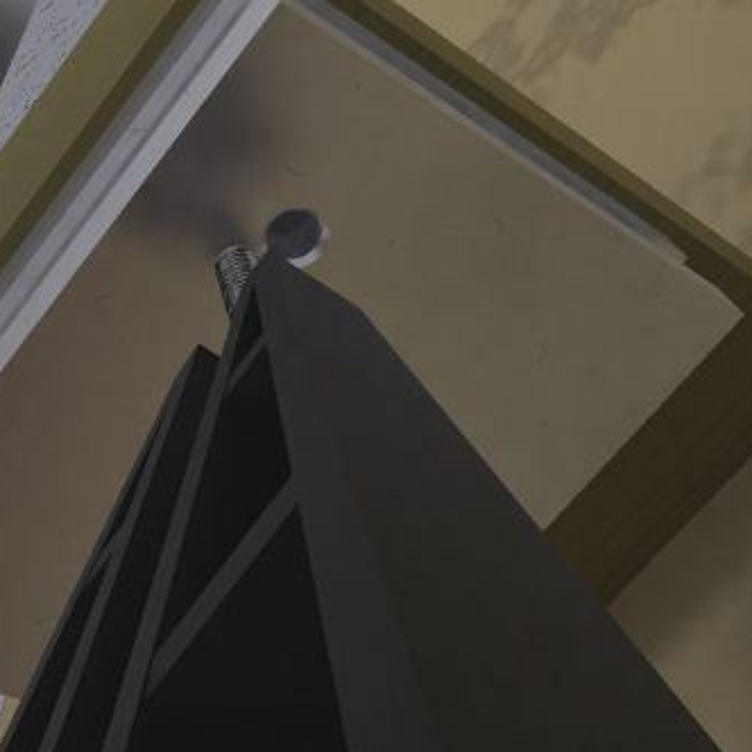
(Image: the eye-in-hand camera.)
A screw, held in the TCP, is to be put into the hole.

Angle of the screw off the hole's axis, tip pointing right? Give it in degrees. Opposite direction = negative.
0
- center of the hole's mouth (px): [295, 238]
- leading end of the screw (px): [236, 263]
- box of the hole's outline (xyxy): [267, 214, 322, 262]
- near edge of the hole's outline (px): [287, 216]
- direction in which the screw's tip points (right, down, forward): [-0.25, -0.42, 0.87]
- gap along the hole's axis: 1 mm
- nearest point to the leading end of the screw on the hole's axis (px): [297, 245]
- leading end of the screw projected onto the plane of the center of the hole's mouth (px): [234, 256]
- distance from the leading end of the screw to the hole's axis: 7 mm
